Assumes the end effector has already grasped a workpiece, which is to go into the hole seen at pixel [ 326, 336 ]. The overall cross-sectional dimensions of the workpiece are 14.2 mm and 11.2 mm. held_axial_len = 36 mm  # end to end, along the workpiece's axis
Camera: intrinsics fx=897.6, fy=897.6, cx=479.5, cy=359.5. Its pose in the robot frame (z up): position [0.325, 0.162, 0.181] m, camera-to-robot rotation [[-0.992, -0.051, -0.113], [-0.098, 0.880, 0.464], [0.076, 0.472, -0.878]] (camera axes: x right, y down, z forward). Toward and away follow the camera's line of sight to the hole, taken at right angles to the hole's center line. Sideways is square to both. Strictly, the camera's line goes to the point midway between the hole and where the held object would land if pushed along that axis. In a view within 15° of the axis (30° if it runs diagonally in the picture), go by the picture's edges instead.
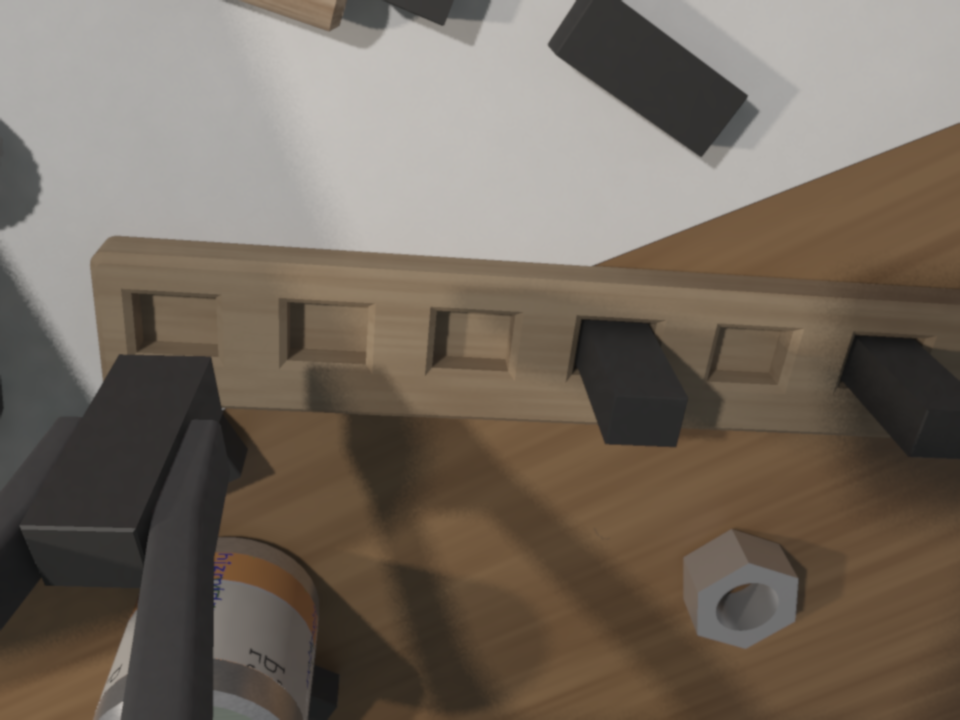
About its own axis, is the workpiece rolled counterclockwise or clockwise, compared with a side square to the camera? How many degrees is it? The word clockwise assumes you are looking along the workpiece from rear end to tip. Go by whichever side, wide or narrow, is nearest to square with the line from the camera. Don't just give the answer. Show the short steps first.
Across its tip, its midline runs from (127, 381) to (217, 383)
Square to the camera, that would run from (128, 364) to (215, 400)
So it's rolled about 29° counterclockwise
=> counterclockwise, 29°

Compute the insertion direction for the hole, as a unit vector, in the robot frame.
[0.00, 0.00, -1.00]

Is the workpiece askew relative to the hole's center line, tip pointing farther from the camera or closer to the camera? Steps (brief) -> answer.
Tip at (172, 382)
30 mm back along its center line: (104, 525)
If it were straight, that would be at (119, 499)
The difference has a component of 31.3 px farther from the camera
At about 6.12 px/mm, that's 31.3 / 6.12 = 5.1 mm
Its rear end leans asin(5.1 / 30) = 10° that way, so its tip points closer to the camera
=> closer

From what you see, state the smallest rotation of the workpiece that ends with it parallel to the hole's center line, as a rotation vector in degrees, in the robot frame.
[9, -5, 0]

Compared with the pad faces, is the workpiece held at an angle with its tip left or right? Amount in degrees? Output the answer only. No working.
0°

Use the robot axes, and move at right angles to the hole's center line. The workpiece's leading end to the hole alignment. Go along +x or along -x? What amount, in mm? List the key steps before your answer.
Move right ≈ 23.5 mm, along [-0.97, 0.26, 0.00]
Move farther from the camera ≈ 7.1 mm, along [0.26, 0.97, 0.00]
x: 23.5 × -0.97 + 7.1 × 0.26 = -20.9 mm
=> -x, 20.9 mm

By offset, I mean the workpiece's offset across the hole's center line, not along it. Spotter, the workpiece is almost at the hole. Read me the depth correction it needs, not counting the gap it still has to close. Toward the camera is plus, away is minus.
-7.1 mm

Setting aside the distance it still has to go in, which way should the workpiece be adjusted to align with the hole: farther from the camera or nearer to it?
Farther

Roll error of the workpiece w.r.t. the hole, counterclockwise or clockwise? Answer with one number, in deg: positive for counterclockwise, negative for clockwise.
5

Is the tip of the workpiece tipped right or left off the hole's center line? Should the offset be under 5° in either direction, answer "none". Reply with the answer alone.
none

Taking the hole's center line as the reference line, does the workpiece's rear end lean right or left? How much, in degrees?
left, 2°
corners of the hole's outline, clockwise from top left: (285, 304), (368, 309), (365, 367), (286, 363)
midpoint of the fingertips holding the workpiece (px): (145, 447)
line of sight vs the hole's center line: 27°
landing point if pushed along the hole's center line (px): (222, 273)
